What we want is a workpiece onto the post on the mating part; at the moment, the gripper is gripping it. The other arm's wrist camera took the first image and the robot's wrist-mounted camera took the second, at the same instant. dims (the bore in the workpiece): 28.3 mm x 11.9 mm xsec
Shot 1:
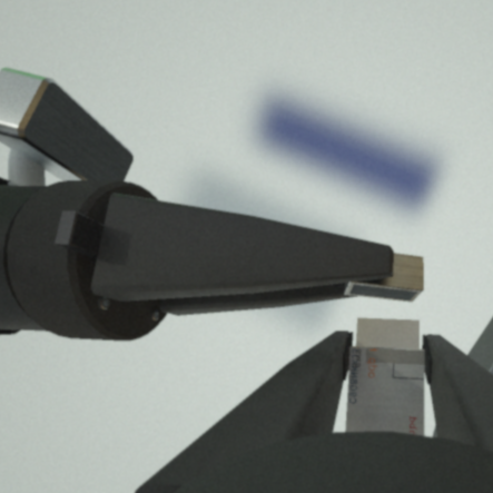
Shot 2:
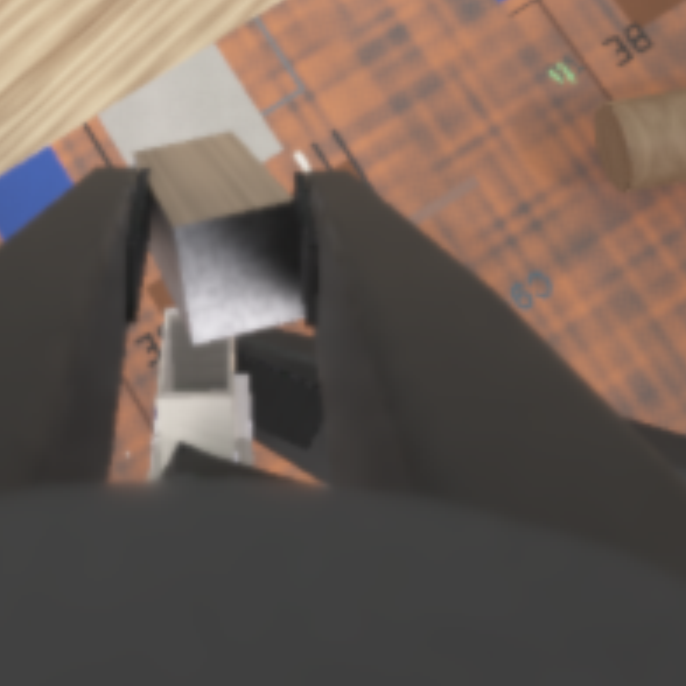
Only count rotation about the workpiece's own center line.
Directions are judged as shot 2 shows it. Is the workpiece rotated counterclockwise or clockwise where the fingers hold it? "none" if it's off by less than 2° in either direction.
Counterclockwise

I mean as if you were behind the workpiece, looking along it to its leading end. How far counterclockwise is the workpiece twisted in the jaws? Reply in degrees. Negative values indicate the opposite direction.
14

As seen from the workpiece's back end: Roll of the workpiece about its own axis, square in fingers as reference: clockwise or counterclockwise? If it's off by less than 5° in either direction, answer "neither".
Counterclockwise
